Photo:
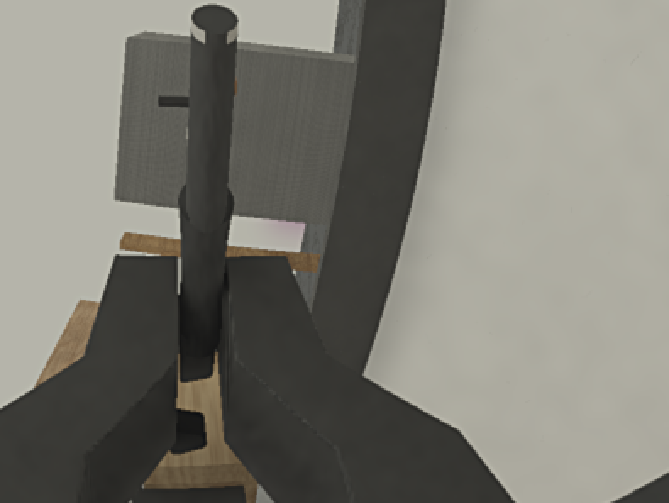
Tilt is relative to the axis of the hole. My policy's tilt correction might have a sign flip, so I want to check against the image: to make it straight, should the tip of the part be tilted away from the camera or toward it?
The tip should be tilted toward the camera.

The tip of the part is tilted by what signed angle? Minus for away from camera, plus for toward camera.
-7.5°

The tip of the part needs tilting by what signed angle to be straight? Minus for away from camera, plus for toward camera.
+7.5°

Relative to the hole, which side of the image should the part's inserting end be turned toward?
Right

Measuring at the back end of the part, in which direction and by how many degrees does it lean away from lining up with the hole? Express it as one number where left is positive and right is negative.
-1.9°

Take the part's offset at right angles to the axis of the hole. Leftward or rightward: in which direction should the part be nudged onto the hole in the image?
Leftward

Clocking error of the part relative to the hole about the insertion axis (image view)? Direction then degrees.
CW 3.6 deg

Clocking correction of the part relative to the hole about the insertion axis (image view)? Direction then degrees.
CCW 3.6 deg
